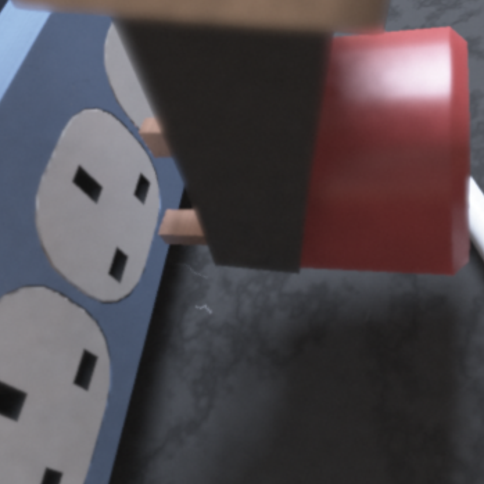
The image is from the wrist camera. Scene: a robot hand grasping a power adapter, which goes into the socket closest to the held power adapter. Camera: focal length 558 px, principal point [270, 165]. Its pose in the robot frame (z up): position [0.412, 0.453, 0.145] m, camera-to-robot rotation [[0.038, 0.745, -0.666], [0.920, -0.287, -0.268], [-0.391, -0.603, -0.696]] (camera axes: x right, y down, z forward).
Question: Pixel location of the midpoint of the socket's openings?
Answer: [107, 203]
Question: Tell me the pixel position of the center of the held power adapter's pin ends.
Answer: [162, 160]
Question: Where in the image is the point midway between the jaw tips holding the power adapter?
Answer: [270, 178]
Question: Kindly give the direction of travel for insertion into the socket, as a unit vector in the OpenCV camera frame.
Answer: [-0.91, 0.16, 0.37]
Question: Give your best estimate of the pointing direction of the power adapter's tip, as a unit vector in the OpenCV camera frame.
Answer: [-0.95, 0.01, 0.32]
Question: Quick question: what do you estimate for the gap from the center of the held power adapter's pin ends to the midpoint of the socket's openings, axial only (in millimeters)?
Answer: 17.2
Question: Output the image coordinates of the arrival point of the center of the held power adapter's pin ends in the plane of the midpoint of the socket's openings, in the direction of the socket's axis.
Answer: [99, 173]
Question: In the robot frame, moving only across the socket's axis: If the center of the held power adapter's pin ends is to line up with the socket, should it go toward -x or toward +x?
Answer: +x
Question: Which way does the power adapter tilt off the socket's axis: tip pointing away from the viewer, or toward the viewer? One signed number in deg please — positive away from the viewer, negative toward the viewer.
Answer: -3
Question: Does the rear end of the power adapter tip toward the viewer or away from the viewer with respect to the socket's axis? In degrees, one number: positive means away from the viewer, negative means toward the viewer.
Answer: 3
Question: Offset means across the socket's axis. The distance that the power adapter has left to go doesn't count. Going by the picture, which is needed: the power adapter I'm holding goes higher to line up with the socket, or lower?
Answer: lower
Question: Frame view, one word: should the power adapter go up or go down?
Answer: down
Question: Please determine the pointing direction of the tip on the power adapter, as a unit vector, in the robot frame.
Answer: [-0.24, -0.96, 0.14]
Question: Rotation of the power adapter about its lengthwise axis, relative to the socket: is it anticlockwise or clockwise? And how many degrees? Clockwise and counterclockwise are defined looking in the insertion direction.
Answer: 0°
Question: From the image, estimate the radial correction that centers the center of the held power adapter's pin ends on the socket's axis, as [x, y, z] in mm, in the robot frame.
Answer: [4.6, -0.7, -5.6]
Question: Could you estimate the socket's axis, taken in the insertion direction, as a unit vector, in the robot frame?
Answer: [-0.16, -0.99, 0.00]
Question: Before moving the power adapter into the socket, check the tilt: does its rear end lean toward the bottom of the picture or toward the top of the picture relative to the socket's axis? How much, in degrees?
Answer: 9° down
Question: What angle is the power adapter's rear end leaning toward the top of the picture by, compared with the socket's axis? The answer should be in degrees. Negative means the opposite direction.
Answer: -9
